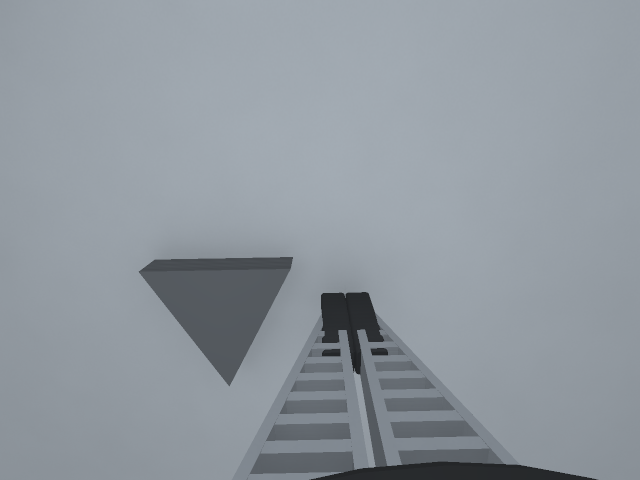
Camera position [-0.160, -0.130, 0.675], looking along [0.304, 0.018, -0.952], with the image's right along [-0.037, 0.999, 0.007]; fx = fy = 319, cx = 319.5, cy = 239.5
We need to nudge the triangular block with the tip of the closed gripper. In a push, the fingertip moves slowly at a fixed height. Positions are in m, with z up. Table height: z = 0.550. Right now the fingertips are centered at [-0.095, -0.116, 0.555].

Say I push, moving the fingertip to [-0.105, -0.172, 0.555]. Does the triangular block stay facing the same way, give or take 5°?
No
